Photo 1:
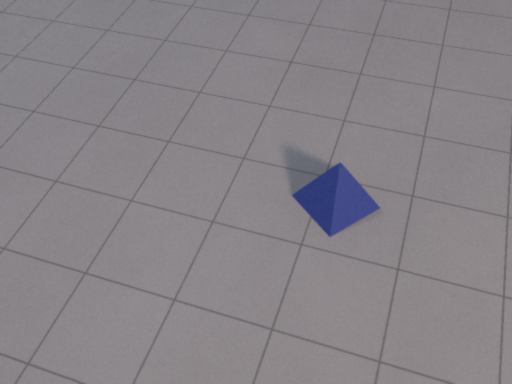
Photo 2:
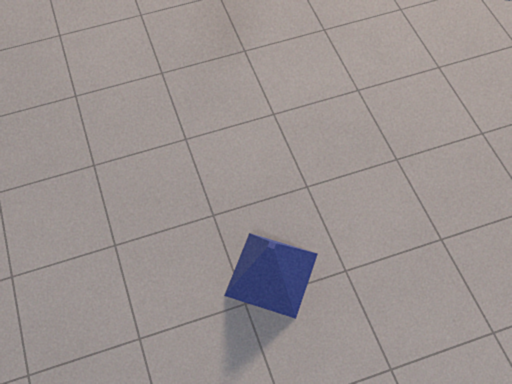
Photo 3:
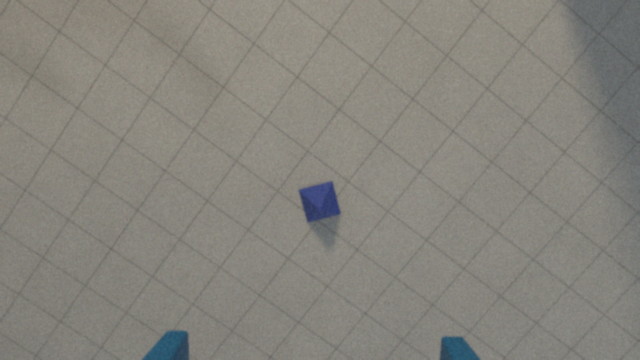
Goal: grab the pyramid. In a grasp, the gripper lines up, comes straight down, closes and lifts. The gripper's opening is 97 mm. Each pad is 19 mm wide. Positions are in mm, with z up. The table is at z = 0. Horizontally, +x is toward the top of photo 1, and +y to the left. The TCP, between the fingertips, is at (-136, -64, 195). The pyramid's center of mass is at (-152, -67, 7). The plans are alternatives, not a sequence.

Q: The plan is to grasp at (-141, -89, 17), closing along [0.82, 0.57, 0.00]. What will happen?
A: The fingers miss it, and close on air.

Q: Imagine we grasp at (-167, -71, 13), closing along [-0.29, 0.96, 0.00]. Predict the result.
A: It slips out as the fingers close.

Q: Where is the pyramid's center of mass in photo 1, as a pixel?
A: (336, 192)

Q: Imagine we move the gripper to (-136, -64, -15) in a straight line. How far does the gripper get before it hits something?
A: About 195 mm

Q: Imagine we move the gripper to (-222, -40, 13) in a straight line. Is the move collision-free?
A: Yes.

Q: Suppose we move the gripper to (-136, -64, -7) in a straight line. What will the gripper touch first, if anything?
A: The table
